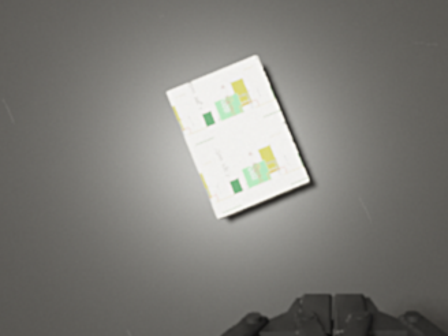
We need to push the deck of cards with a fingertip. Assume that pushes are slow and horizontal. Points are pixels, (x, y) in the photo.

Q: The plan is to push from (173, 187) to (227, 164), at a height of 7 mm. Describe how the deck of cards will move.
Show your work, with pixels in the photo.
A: In the photo, it goes mostly right.
The center of mass is at (240, 138).
The push's line passes below the center of mass.
Pushing right, below the center of mass, turns it counterclockwise.
Answer: It slides, and turns counterclockwise by about 25° (seen from above).
